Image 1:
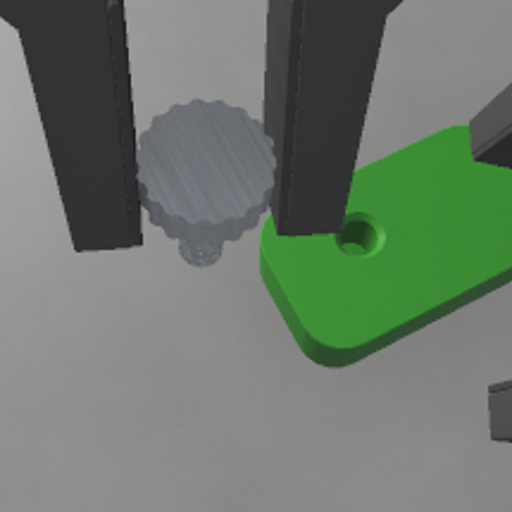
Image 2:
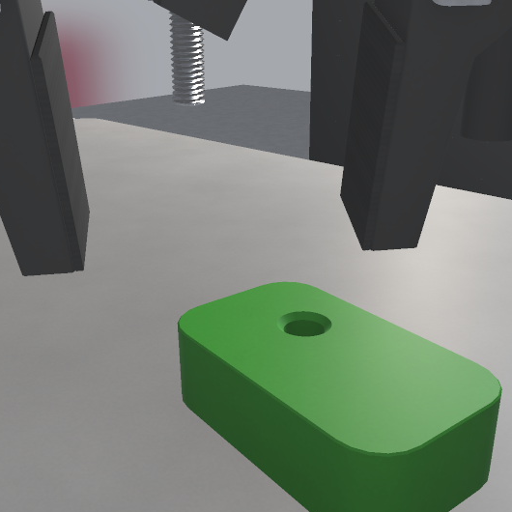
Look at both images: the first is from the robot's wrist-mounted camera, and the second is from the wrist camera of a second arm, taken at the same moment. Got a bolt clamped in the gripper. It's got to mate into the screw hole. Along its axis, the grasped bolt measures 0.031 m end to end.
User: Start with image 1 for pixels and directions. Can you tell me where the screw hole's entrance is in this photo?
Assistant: (359, 235)
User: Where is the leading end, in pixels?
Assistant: (201, 247)
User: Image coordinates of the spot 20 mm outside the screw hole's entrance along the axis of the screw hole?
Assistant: (372, 199)
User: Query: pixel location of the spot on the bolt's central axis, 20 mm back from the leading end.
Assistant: (204, 195)
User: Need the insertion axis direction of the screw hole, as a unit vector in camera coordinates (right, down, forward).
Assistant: [0.02, 0.38, 0.93]
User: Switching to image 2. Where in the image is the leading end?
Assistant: (188, 102)
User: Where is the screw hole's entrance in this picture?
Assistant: (304, 323)
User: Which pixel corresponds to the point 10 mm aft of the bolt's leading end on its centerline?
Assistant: (187, 59)
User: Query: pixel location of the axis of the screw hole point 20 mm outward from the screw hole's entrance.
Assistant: (306, 238)
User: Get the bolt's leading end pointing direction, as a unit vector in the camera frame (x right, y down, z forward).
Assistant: [-0.01, 0.89, 0.45]
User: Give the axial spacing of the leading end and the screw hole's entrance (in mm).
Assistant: 44
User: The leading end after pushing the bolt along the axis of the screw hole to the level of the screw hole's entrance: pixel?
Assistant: (196, 271)
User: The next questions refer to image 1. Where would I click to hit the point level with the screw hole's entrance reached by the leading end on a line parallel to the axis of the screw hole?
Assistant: (213, 318)
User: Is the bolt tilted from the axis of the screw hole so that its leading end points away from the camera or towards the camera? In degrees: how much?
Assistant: 1.3 deg towards
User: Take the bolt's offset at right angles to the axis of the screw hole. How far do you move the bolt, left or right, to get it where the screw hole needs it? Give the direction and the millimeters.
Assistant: 31 mm right
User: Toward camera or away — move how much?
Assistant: 25 mm away from the camera.
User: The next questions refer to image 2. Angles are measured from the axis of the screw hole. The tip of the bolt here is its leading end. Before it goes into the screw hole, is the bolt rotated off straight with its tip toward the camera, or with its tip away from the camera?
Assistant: It's rotated with its tip away from the camera.
